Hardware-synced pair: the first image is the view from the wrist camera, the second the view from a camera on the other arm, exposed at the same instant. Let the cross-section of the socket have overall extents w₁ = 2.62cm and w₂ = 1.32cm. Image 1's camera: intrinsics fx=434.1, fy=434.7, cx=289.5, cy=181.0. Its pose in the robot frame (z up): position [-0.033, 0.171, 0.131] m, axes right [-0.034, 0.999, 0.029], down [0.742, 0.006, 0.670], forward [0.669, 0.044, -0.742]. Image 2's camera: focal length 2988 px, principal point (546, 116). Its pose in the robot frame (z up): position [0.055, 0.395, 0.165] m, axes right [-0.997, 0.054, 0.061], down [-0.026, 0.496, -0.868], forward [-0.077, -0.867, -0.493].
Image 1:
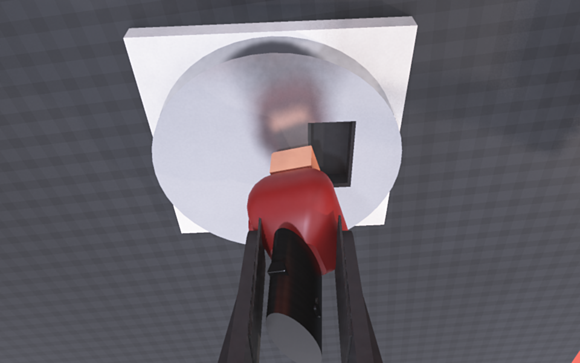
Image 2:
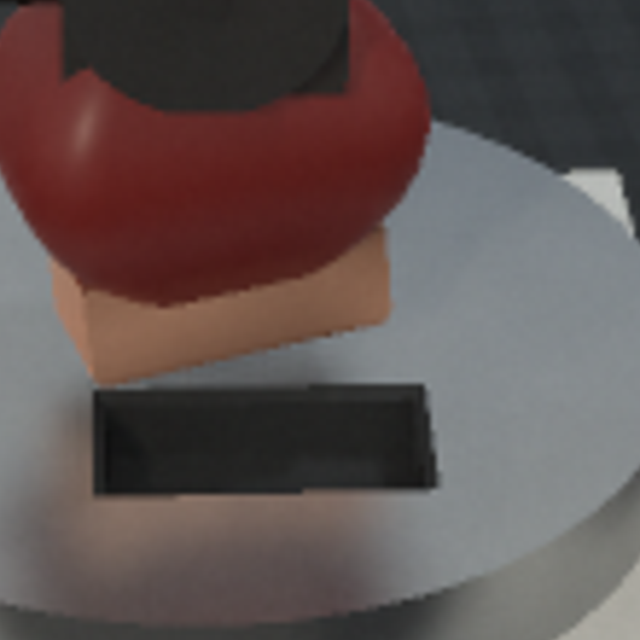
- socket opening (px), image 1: (330, 157)
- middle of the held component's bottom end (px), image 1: (302, 175)
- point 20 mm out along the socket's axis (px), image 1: (337, 198)
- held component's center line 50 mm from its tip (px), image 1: (296, 318)
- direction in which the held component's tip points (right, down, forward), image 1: [0.05, -0.74, 0.67]
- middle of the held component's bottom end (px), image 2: (224, 323)
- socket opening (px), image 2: (264, 438)
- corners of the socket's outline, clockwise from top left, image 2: (105, 395), (414, 390), (427, 482), (104, 490)
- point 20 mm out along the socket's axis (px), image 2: (267, 235)
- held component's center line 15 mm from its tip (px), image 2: (208, 165)
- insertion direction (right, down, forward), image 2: [-0.06, 0.87, 0.49]
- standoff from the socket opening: 5.2 mm
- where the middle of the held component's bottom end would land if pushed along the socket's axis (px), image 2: (223, 373)
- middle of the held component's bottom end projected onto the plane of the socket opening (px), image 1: (302, 165)
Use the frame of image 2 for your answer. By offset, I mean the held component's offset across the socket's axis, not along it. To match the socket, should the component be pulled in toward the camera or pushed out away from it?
Pulled in
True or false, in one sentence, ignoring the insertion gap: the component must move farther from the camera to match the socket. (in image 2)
False, it must not move farther from the camera.
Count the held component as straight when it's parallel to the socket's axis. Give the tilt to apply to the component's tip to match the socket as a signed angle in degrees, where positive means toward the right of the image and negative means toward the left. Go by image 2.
-5°
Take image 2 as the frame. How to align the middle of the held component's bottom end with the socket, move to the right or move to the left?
right
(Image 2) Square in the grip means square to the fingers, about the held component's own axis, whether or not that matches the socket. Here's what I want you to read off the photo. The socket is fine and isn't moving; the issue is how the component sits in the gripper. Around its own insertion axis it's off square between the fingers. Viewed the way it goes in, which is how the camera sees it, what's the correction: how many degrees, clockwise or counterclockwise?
16 degrees clockwise
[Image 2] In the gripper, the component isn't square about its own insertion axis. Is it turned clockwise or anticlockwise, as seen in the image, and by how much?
anticlockwise, 16°
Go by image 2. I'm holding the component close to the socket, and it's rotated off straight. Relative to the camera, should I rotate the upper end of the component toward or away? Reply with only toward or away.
toward
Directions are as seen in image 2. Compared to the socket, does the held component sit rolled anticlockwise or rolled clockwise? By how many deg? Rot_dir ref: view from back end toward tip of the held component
anticlockwise, 15 degrees
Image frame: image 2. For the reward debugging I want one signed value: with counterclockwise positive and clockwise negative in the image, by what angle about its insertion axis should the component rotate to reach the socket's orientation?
-15°
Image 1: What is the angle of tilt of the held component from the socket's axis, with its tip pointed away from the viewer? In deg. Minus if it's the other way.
-5
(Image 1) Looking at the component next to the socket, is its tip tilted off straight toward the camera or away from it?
Its tip is tilted off toward the camera.
